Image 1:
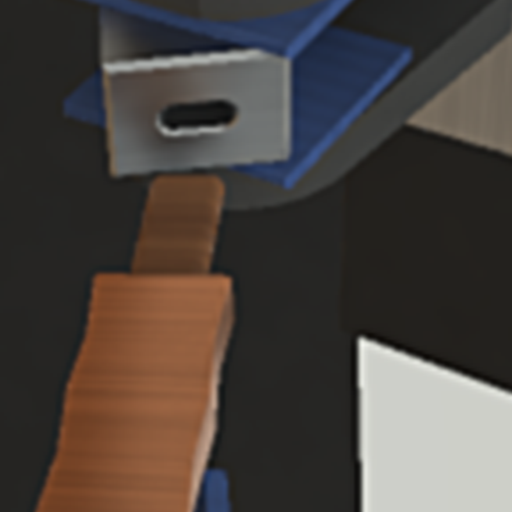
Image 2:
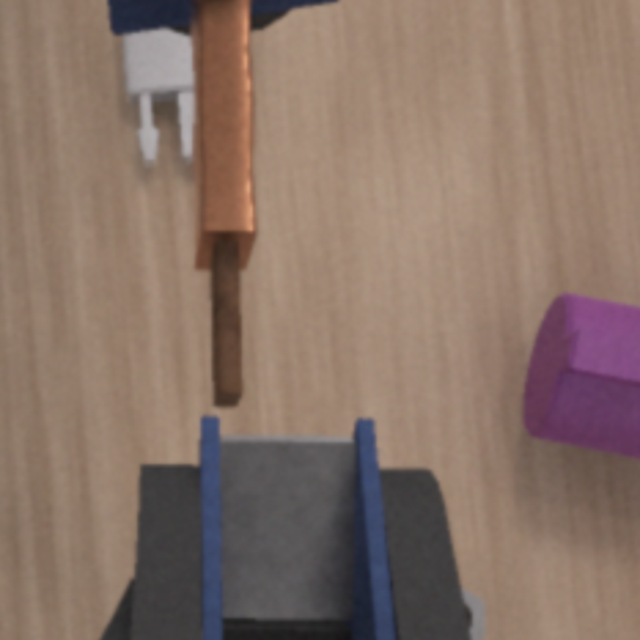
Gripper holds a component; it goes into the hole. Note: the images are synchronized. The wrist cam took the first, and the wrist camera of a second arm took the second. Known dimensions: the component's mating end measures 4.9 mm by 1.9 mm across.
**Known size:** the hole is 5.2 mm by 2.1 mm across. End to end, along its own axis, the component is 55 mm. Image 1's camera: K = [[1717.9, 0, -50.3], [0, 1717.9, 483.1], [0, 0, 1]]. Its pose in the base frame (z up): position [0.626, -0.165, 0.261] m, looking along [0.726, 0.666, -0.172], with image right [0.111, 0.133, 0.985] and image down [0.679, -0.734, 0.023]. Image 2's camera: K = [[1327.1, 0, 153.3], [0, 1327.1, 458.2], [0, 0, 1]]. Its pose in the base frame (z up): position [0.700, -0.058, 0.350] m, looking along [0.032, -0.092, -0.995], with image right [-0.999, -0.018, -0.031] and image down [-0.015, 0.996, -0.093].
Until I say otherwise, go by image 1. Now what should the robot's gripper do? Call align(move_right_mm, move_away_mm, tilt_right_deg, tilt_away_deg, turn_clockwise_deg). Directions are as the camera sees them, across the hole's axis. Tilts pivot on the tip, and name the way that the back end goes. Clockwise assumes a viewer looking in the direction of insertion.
align(1.1, -3.6, 11, -1, 2)
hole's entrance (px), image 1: (197, 117)
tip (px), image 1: (187, 185)
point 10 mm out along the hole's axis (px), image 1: (207, 210)
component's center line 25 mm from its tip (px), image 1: (129, 460)
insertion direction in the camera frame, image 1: [0.04, -0.73, 0.68]
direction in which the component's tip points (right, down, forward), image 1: [0.22, -0.75, 0.63]
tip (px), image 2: (227, 400)
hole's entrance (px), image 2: (279, 436)
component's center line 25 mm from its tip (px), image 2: (221, 75)
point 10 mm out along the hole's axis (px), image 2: (281, 295)
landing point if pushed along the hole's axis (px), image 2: (226, 435)
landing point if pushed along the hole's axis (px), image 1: (185, 163)
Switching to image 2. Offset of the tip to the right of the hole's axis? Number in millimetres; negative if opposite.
-3.7
